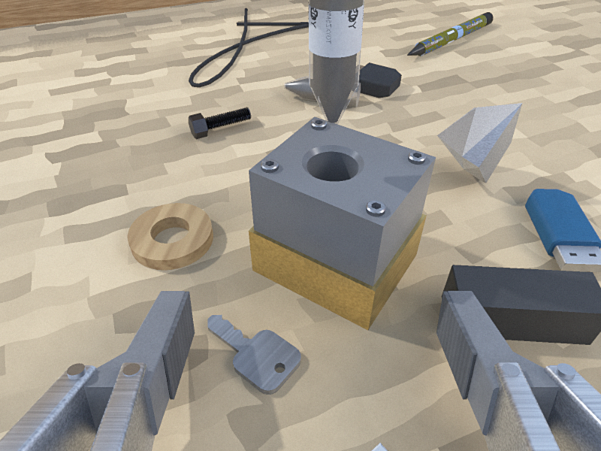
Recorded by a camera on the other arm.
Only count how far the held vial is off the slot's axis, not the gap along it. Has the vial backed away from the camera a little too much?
No

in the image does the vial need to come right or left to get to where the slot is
right
